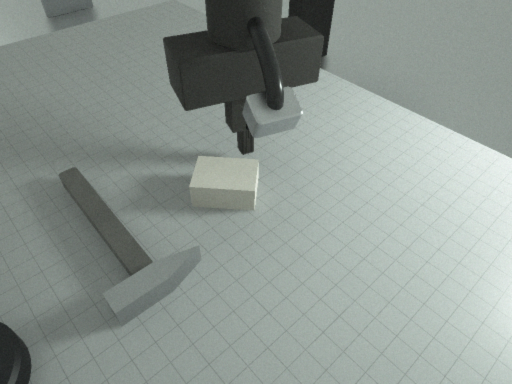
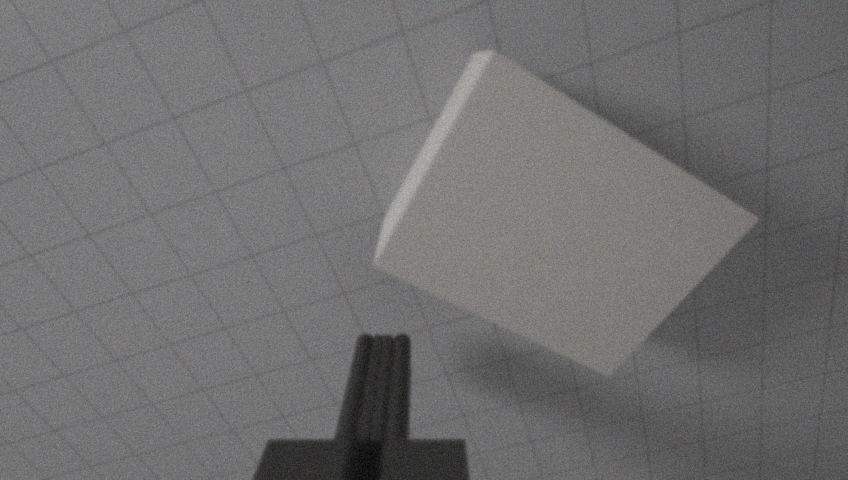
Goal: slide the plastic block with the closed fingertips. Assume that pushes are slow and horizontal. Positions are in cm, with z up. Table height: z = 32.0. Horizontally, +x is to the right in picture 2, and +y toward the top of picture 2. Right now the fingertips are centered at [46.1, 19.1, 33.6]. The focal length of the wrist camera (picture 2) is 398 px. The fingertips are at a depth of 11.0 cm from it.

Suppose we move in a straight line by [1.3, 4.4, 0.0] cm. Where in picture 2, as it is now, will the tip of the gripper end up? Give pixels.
[434, 206]

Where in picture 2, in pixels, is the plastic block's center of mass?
[543, 218]

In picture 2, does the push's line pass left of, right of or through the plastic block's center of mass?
Left of it

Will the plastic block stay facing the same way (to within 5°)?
No.
